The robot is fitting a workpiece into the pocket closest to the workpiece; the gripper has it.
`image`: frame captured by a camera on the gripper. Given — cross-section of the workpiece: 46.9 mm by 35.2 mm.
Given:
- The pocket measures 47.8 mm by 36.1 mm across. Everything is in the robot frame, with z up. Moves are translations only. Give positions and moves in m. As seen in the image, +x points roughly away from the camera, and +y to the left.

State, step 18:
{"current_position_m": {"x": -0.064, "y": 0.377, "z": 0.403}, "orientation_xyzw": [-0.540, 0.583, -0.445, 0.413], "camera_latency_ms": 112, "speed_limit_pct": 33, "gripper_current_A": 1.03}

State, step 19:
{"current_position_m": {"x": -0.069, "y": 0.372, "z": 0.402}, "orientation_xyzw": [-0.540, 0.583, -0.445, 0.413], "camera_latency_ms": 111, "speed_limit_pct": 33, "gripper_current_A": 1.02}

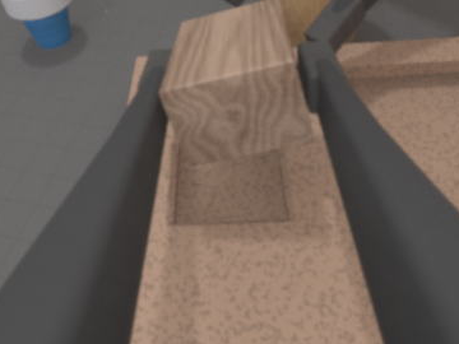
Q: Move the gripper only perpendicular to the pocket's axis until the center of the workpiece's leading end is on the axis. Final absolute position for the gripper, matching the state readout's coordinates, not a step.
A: {"x": -0.068, "y": 0.380, "z": 0.402}
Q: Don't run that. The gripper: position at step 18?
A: {"x": -0.064, "y": 0.377, "z": 0.403}
